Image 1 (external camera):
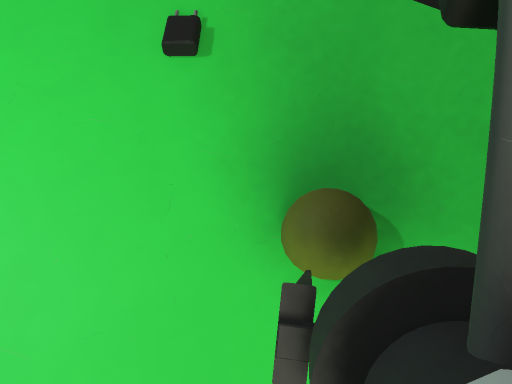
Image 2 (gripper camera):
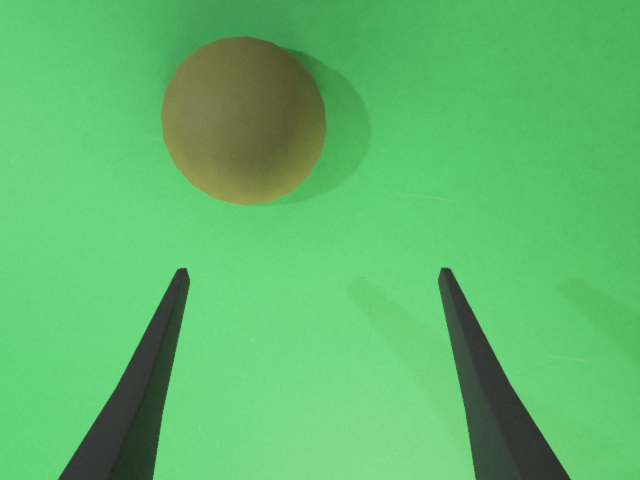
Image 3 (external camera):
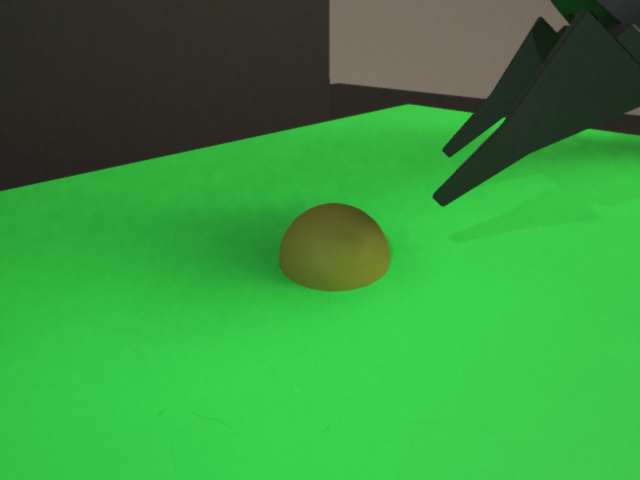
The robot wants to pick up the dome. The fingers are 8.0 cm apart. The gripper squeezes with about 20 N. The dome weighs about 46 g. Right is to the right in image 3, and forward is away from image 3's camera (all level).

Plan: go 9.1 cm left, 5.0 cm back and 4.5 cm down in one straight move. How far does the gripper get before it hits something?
About 6.8 cm
